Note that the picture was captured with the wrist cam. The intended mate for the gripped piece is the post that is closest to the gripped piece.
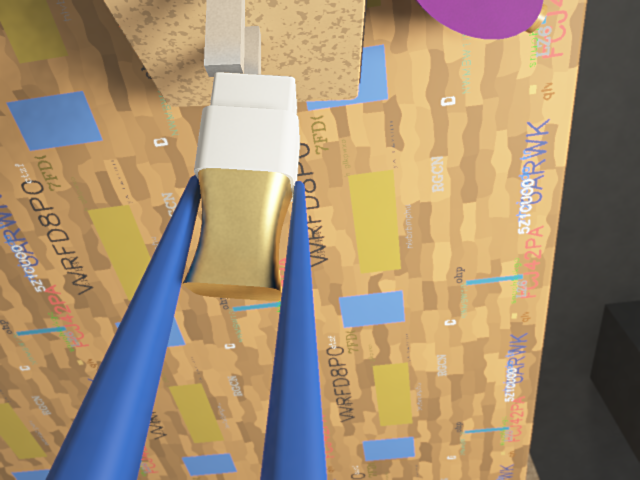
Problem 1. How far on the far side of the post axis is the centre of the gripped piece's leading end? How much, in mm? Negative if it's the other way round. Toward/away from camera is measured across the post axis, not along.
-2.7
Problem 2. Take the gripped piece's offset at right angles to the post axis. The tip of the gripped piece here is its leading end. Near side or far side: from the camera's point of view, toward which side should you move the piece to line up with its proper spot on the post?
Far side
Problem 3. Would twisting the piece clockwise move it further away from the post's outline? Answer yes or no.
Yes
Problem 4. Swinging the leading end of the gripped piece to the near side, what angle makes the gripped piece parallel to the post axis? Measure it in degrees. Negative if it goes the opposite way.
-1
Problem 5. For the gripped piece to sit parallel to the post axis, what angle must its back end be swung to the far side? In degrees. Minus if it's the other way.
-1
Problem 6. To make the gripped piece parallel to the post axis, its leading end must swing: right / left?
left
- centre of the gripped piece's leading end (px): [257, 91]
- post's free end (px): [224, 70]
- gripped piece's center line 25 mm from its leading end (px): [248, 173]
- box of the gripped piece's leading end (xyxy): [213, 71, 297, 109]
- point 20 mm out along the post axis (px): [222, 133]
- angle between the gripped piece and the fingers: 19°
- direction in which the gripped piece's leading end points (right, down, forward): [0.06, -0.96, 0.26]
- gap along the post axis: 7.6 mm
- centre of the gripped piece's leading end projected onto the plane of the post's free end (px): [257, 67]
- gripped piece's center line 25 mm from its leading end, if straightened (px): [256, 173]
